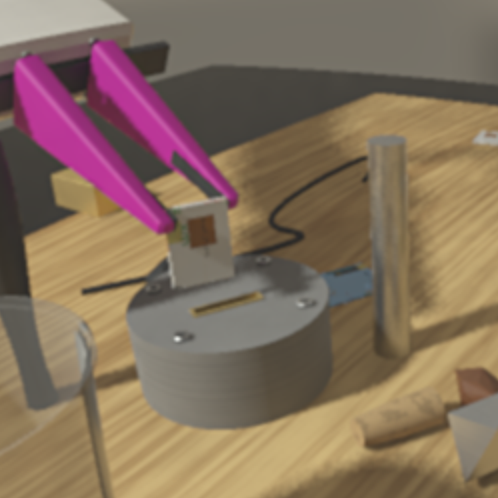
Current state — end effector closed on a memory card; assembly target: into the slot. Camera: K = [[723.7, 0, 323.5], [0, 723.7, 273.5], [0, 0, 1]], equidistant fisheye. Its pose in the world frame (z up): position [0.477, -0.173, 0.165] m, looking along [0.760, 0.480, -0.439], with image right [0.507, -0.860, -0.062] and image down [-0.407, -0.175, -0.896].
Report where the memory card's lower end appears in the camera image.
(204, 282)

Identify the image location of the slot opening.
(226, 303)

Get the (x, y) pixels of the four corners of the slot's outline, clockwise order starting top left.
(193, 309), (255, 292), (259, 296), (195, 313)

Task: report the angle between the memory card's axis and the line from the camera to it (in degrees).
65

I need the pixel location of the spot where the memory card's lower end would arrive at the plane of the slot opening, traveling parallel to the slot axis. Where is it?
(207, 304)

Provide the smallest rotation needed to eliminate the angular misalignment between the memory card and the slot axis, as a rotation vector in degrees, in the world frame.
[0, -1, 0]

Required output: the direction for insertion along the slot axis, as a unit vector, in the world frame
[0.00, 0.00, -1.00]

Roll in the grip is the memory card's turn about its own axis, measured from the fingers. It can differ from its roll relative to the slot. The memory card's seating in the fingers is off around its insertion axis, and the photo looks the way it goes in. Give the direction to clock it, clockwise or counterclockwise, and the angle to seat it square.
counterclockwise, 23°

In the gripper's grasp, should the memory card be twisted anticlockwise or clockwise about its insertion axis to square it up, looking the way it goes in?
Anticlockwise

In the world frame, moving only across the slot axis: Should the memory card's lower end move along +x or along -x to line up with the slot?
+x

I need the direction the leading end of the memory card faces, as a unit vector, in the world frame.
[-0.03, 0.01, -1.00]

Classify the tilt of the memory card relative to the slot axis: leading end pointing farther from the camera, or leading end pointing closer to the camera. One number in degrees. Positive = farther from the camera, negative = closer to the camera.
-1
